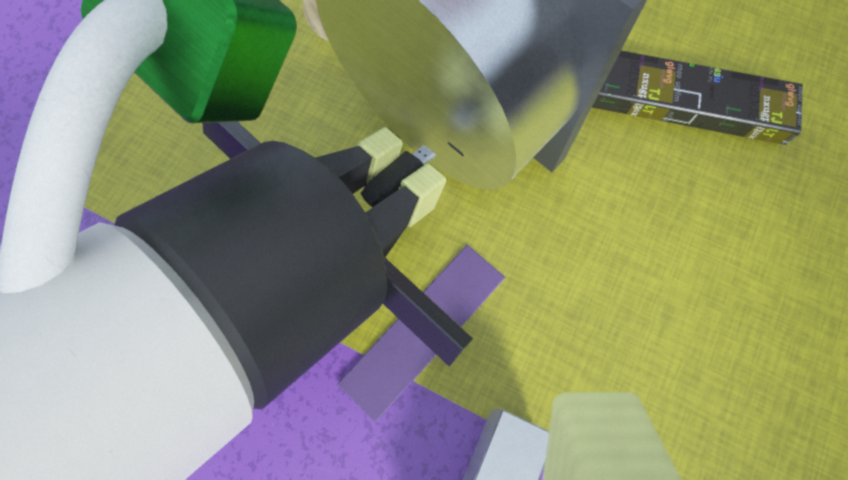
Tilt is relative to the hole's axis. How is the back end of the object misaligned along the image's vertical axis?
Tilted up

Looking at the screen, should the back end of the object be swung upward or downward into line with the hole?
downward

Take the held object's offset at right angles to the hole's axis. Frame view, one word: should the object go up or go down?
down

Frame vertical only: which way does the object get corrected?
Toward the bottom
